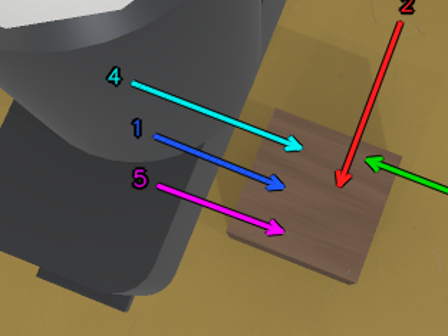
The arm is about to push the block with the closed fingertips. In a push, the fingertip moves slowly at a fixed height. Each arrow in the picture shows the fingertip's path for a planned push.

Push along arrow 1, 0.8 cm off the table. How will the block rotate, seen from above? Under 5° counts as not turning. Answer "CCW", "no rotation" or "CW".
no rotation
